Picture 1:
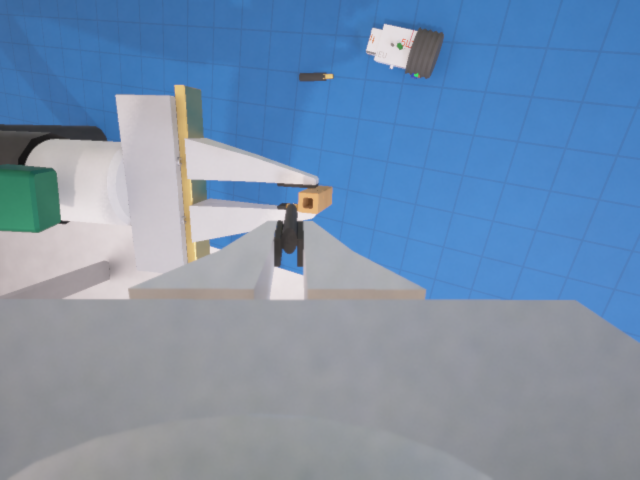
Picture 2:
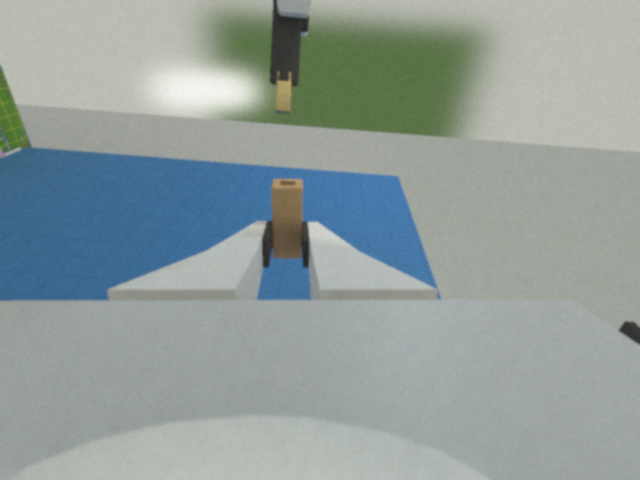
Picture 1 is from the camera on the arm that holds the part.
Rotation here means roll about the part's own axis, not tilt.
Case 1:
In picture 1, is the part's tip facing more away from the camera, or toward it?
Away
